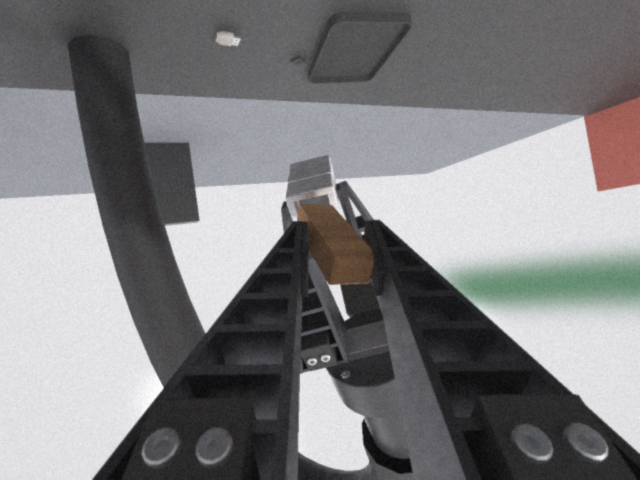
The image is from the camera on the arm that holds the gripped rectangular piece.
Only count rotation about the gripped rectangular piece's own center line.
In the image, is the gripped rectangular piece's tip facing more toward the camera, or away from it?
away

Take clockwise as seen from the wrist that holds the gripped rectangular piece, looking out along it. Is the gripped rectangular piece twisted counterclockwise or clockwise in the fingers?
clockwise
